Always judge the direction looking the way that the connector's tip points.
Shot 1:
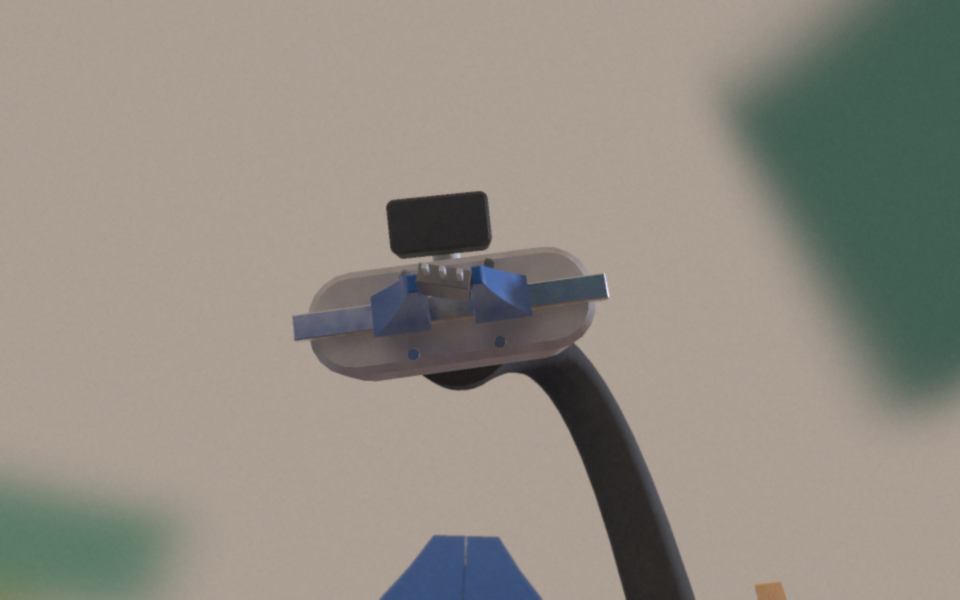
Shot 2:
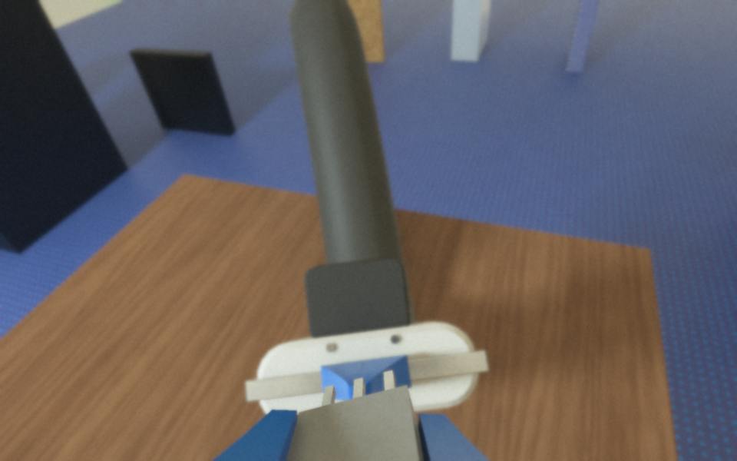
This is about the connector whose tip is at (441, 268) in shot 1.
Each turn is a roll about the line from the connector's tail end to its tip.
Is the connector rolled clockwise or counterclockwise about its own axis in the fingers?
counterclockwise
